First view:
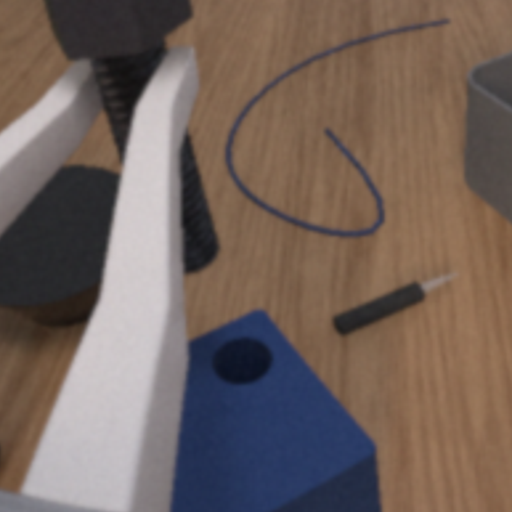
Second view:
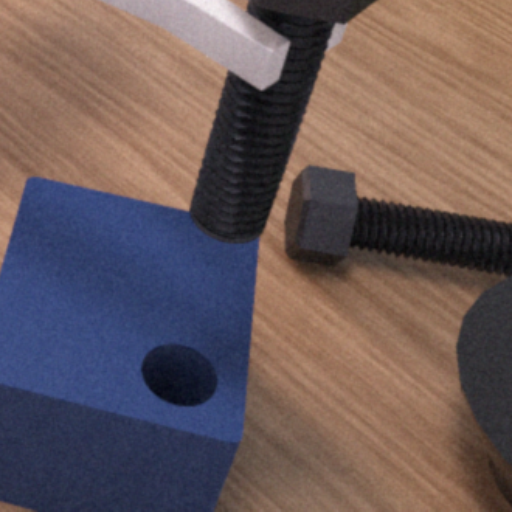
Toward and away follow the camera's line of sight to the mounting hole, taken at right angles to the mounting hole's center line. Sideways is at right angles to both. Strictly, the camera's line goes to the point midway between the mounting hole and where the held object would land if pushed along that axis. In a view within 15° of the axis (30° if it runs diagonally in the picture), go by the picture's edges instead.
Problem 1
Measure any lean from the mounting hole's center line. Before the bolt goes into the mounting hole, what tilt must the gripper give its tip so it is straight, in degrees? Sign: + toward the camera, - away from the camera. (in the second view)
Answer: -2°
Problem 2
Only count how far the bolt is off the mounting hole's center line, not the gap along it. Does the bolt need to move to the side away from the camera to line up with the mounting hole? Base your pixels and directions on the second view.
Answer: No
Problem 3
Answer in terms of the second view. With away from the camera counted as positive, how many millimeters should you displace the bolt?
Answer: -7.1 mm
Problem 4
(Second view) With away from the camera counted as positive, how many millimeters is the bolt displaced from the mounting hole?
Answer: 7.1 mm
